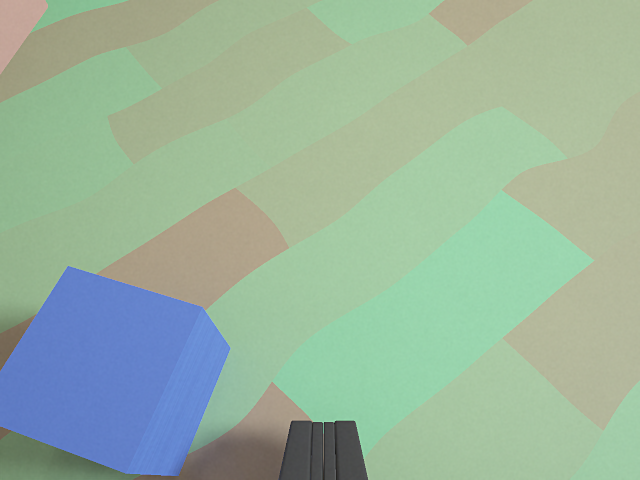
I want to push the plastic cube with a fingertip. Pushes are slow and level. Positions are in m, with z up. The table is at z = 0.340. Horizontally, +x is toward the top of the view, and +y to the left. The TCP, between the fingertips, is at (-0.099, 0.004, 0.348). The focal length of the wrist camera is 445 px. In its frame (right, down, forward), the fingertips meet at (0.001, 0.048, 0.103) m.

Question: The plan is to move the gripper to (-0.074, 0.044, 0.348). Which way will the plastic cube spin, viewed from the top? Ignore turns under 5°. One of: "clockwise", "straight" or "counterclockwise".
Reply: counterclockwise

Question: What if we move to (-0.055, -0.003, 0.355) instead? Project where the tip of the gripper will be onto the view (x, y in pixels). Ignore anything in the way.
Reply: (350, 261)
